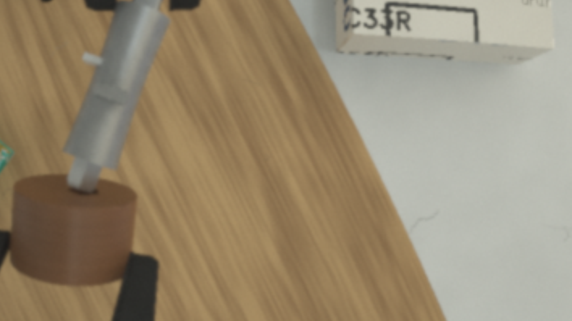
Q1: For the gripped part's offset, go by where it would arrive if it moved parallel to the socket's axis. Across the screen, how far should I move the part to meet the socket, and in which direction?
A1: 0.9 mm to the right

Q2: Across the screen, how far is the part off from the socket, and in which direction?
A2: 0.9 mm to the left

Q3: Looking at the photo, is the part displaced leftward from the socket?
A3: Yes

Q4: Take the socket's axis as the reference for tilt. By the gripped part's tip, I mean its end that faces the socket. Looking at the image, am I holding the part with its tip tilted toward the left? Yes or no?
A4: Yes

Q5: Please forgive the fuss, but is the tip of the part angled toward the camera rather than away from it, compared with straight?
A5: Yes
